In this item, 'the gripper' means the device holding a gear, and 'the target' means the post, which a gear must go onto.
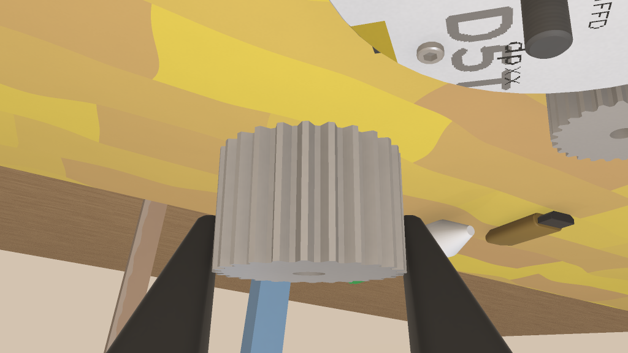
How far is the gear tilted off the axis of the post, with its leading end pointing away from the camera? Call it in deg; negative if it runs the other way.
-6
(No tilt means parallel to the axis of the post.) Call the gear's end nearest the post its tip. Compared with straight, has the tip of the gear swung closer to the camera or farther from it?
closer
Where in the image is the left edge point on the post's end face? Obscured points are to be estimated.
(529, 48)
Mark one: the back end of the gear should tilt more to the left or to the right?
left
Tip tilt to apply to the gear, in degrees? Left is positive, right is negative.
-5°
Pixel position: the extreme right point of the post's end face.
(567, 47)
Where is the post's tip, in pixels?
(548, 47)
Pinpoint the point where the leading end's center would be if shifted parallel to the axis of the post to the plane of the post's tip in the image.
(311, 147)
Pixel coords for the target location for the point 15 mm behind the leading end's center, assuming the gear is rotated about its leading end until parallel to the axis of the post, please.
(301, 234)
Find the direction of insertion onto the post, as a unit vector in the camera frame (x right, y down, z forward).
[0.10, -0.92, 0.39]
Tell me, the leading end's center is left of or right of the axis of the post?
left
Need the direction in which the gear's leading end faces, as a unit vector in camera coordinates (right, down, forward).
[0.01, -0.95, 0.30]
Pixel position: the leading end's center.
(310, 158)
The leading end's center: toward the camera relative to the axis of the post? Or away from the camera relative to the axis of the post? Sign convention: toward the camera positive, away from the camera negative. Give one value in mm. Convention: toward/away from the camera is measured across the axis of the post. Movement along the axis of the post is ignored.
-28
